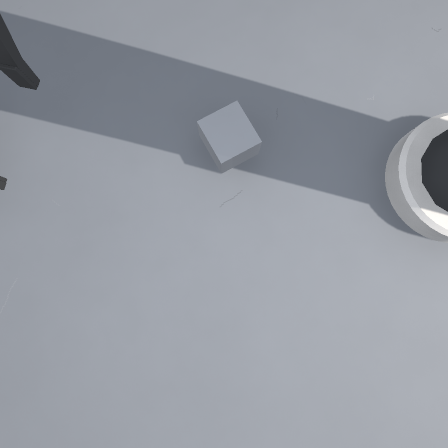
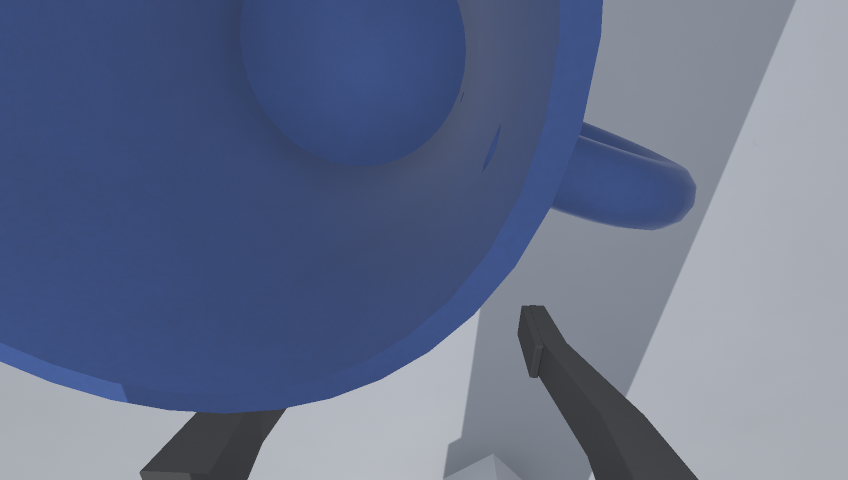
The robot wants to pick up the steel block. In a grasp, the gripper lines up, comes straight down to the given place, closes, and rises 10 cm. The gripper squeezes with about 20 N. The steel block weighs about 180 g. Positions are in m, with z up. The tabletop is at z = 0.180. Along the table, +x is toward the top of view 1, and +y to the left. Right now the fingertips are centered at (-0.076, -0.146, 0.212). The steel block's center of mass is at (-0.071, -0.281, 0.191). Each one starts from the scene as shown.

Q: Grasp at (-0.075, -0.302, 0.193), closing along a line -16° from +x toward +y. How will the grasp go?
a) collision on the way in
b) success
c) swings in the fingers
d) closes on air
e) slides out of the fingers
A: e

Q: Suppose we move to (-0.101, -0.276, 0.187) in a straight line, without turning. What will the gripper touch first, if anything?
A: The steel block

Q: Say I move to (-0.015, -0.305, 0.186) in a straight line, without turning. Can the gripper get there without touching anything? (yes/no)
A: no

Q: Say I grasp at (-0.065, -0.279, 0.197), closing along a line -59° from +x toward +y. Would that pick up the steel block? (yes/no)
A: yes

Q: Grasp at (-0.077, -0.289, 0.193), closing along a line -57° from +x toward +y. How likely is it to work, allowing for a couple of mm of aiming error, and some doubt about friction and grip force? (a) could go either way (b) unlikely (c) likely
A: c

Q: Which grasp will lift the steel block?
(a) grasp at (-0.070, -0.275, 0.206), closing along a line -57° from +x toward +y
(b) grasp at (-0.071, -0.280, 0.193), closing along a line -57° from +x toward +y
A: (b)

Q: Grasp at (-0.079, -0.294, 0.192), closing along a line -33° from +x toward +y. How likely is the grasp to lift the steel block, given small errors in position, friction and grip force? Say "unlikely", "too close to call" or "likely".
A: too close to call

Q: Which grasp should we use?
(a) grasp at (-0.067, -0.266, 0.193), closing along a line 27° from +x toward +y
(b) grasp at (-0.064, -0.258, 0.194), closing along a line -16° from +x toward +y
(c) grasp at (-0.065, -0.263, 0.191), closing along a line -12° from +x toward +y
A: (a)

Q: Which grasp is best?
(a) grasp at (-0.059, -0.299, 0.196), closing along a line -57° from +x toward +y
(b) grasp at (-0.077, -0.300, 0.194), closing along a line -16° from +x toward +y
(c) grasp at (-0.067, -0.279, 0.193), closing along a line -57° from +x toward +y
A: (c)

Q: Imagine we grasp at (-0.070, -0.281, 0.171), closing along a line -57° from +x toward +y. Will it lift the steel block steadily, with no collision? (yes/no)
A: no
